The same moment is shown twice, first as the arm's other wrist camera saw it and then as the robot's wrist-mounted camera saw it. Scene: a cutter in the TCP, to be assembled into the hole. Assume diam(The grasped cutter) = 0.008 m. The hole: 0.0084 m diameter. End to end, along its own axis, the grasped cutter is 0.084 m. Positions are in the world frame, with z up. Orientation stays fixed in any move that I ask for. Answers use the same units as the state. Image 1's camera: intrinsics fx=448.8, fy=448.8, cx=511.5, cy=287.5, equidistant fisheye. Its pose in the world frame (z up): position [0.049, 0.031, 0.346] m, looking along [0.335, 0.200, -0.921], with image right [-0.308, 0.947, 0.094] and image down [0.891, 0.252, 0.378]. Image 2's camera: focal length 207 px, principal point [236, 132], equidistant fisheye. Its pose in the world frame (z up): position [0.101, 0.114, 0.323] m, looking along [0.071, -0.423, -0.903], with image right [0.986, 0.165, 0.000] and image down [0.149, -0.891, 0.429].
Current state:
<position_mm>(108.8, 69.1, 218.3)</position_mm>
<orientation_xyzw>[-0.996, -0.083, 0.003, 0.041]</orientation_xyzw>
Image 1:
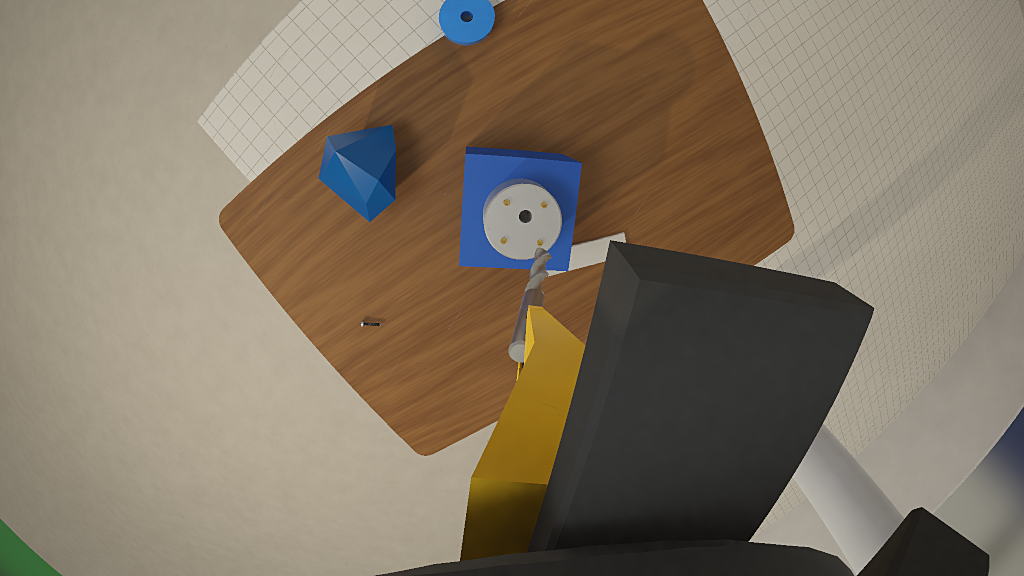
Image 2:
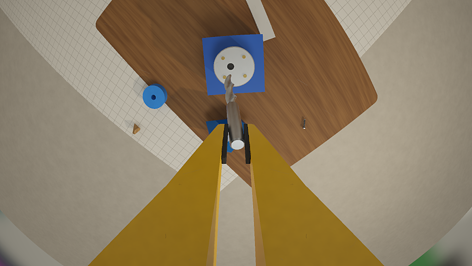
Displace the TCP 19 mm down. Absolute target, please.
(108.8, 69.1, 199.3)
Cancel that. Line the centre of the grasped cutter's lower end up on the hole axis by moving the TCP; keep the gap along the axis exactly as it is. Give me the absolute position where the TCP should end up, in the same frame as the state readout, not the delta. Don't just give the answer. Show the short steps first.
Now at (108.8, 69.1, 218.3)
Move by (-0.2, 0.7, 0.0)
x: 108.8 - 0.2 = 108.6
y: 69.1 + 0.7 = 69.8
z: 218.3 + 0.0 = 218.3
So: (108.6, 69.8, 218.3)
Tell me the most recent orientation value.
[-0.996, -0.083, 0.003, 0.041]
